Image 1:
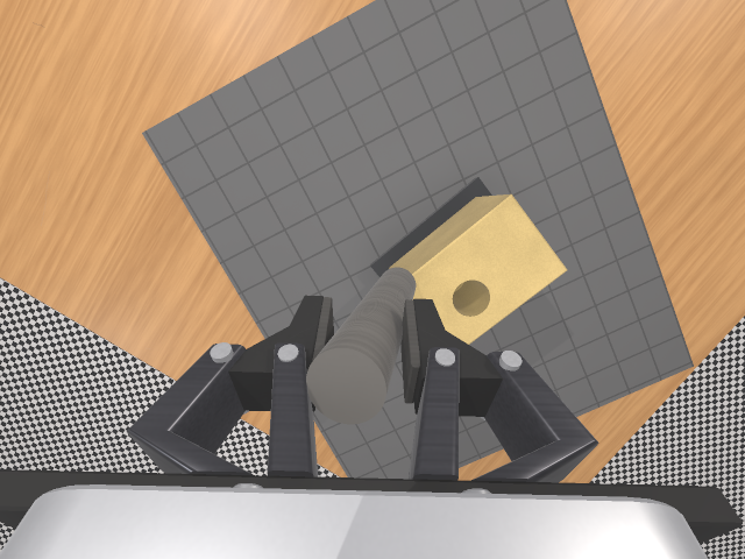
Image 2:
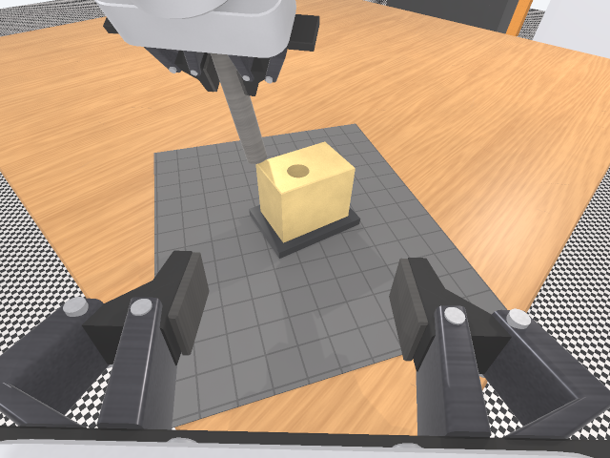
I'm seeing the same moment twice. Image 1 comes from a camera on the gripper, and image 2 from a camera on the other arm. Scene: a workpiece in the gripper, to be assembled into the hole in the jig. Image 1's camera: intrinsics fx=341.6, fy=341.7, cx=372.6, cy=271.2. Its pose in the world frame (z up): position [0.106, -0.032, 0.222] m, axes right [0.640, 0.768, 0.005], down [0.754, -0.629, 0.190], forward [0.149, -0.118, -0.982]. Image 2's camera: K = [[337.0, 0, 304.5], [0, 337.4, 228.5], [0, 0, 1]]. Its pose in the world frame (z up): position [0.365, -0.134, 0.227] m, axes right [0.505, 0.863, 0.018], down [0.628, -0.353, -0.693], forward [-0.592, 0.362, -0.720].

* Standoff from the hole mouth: 2.7 mm
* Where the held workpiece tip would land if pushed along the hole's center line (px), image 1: [397, 284]
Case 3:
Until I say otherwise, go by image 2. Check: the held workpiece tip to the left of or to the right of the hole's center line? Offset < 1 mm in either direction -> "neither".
Left
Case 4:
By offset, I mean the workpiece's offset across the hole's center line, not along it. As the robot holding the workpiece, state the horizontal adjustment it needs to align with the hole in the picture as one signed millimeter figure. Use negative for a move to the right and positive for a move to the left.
-32.9 mm
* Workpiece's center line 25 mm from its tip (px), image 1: [390, 299]
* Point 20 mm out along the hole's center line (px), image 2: [298, 149]
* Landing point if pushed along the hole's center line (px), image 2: [257, 160]
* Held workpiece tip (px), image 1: [397, 285]
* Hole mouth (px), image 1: [471, 298]
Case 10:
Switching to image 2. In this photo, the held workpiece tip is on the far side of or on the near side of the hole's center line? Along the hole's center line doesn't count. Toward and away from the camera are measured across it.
Far side
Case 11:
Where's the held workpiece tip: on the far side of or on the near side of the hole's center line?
Far side
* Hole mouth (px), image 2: [298, 170]
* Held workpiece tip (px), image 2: [257, 158]
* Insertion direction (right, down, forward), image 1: [0.00, -0.19, 0.98]
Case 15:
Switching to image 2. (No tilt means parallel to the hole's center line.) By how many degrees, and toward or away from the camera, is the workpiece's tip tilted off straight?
2.6 degrees, toward the camera.
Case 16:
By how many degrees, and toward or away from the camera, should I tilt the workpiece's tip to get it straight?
2.6 degrees, away from the camera.
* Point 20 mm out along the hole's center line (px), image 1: [484, 311]
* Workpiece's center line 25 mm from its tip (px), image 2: [248, 130]
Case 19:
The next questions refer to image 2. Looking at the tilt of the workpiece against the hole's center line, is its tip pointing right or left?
Right
